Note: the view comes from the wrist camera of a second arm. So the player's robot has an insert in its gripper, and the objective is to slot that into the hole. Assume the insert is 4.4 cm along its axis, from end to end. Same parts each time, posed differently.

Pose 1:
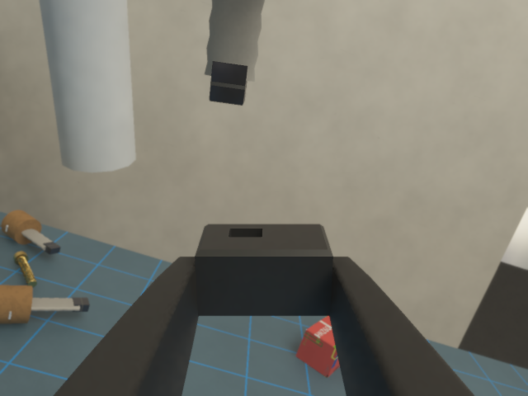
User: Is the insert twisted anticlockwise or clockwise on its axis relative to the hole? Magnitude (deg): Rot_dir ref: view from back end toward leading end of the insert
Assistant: clockwise, 2°
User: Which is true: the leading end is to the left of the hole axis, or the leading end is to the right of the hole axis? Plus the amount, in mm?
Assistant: left, 3.6 mm
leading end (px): [227, 102]
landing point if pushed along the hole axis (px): [230, 233]
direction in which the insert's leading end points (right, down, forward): [-0.13, 0.94, 0.32]

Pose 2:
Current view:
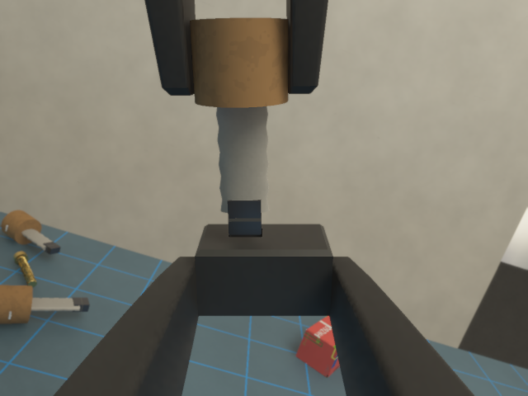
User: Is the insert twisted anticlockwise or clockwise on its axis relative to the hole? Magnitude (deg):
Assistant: 0°
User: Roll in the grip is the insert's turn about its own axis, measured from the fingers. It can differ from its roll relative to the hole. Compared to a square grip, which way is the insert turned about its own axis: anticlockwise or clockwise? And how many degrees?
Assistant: 0°
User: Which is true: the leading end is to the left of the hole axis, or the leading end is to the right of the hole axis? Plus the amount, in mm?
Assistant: left, 0.1 mm
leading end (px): [245, 231]
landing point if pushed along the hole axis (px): [245, 240]
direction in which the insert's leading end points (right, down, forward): [0.01, 0.94, 0.33]

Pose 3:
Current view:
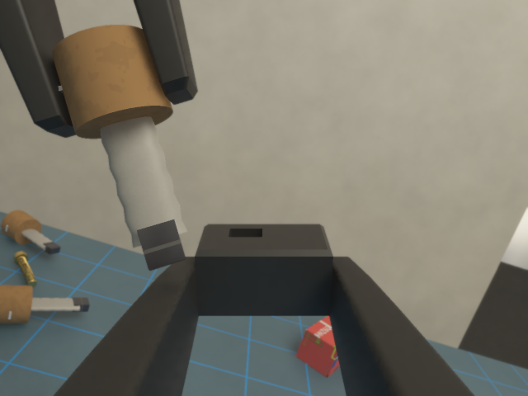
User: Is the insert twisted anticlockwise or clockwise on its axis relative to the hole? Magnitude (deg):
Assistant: anticlockwise, 15°
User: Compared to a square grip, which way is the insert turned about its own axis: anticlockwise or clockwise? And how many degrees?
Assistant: anticlockwise, 13°
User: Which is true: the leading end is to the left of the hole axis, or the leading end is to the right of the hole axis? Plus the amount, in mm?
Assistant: left, 16.7 mm
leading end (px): [167, 264]
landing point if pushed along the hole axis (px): [168, 272]
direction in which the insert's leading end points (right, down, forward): [0.29, 0.96, -0.02]

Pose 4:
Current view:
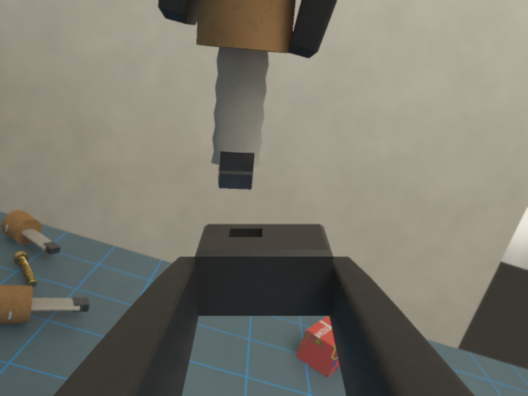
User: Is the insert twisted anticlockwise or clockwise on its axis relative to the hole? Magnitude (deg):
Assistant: anticlockwise, 9°
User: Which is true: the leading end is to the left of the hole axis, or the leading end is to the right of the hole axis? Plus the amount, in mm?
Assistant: left, 2.4 mm
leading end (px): [234, 186]
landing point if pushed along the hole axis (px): [235, 237]
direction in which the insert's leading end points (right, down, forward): [-0.09, 0.95, 0.30]
